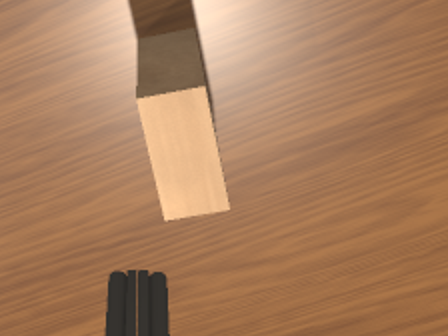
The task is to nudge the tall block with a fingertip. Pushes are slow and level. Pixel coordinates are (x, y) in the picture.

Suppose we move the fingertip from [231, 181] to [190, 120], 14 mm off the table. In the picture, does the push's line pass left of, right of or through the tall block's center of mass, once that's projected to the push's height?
Through it

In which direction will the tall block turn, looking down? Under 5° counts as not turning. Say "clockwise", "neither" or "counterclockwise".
neither
